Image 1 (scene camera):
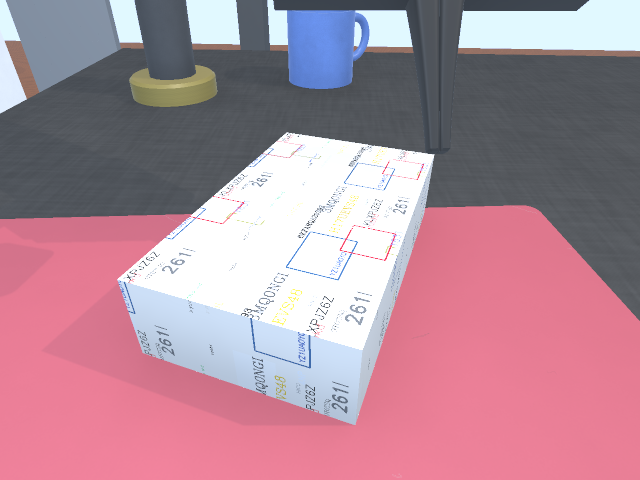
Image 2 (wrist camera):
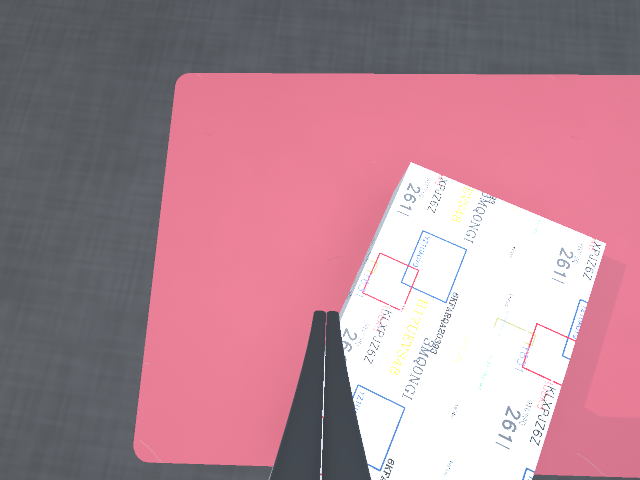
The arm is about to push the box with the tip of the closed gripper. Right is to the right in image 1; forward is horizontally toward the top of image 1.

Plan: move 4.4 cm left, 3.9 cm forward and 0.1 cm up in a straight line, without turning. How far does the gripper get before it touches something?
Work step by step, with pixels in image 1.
Path of the gripper's tip: [437, 152] to [328, 116]
Height above the table: 7.4 cm to 7.5 cm
Nothing is in the way.
Answer: All the way
